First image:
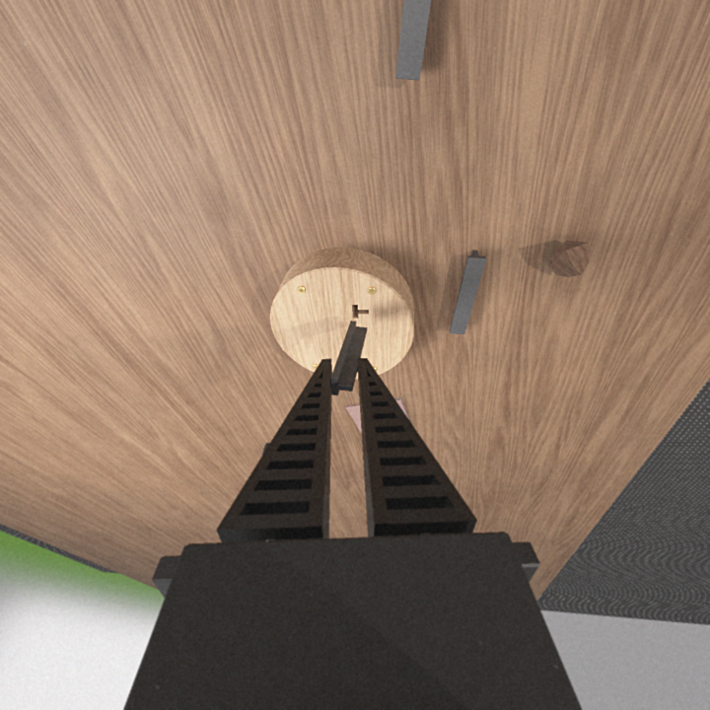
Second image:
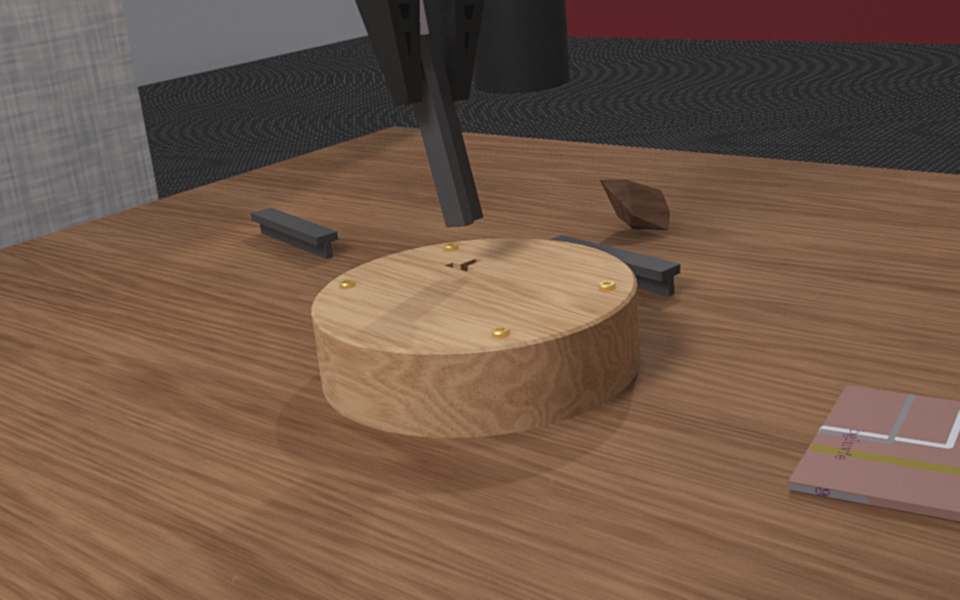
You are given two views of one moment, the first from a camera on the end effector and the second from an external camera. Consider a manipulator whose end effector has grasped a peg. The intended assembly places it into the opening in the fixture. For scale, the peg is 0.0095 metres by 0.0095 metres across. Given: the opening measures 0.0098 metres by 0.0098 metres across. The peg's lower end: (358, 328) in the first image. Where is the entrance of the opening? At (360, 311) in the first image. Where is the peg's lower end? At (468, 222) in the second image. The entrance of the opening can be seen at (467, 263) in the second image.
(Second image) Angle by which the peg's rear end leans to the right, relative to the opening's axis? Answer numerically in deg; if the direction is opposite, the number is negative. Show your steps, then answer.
Tip at (468, 222)
50 mm back along its center line: (423, 51)
If it were straight, that would be at (451, 47)
The difference has a component of 28.8 px to the left
At about 3.6 px/mm, that's 28.8 / 3.6 = 8.0 mm
Its rear end leans asin(8.0 / 50) = 9° that way, so its tip points to the right
Answer: -9
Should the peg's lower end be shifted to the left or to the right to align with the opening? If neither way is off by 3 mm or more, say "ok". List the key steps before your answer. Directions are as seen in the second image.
Tip at (468, 222), opening at (467, 263)
Gap along the axis ≈ 13.0 mm
Pushed straight in, it lands at (472, 264)
Its miss has a component of 4.9 px to the right
Scale that way ≈ 3.4 px/mm
Offset = 4.9 / 3.4 = 1.4 mm
Answer: ok
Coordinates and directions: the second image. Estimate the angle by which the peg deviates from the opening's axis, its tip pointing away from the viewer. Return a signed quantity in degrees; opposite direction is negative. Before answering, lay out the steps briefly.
If it were straight, the peg would be seen about 74° from end-on
It's seen about 82° from end-on
Its rear end leans 82 - 74 = 8° away from the viewer, so its tip points toward the viewer
Answer: -8
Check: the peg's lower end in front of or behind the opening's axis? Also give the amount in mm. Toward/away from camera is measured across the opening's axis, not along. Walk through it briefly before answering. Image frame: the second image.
The second image: tip at (468, 222), opening at (467, 263)
The first image: tip at (358, 328), opening at (360, 311)
Let g be the gap along the axis, d the offset away from the second image's camera, and s the offset to the right in the second image
s ≈ 1.5 mm
In the second image it looks 11.9 mm out along the axis: 0.95 g + 0.31 d = 11.9
In the first image it looks 9.5 mm out along the axis: 0.61 g - 0.68 d + 0.41 s = 9.5
Solving: g = 13.0 mm, d = -1.4 mm
Answer: in front, 1.4 mm
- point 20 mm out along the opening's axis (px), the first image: (357, 334)
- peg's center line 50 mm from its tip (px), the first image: (343, 382)
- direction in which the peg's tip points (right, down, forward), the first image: [0.15, -0.53, 0.83]
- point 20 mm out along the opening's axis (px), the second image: (460, 198)
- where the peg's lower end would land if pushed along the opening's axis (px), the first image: (361, 314)
